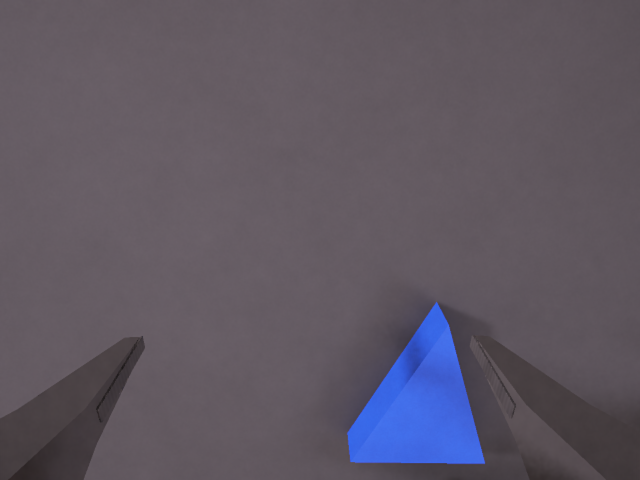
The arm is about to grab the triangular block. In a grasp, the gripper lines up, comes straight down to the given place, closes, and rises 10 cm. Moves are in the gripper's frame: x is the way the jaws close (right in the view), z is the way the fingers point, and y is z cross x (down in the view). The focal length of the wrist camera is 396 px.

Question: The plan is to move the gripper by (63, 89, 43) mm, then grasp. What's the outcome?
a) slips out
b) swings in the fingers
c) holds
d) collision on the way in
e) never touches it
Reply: e

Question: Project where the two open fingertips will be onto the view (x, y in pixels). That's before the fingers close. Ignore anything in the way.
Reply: (331, 426) and (531, 424)

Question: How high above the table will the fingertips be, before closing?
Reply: 22 mm

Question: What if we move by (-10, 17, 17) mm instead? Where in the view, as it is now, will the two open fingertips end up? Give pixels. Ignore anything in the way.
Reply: (141, 350) and (419, 349)

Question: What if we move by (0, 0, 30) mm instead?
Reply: (174, 290) and (442, 290)

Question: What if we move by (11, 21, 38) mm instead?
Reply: (212, 323) and (454, 322)
